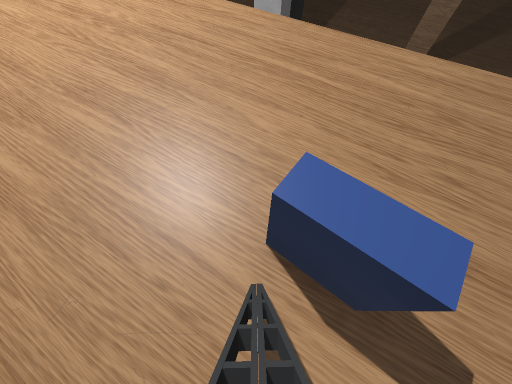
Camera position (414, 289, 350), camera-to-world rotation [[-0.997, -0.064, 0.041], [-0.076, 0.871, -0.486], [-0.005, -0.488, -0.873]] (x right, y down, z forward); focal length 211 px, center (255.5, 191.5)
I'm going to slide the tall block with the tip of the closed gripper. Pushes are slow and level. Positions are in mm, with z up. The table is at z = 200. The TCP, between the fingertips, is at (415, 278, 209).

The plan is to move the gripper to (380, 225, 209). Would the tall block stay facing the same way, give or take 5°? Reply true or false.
false

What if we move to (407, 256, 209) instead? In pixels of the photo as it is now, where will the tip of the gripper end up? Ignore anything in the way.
(271, 253)

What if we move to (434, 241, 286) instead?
(212, 162)
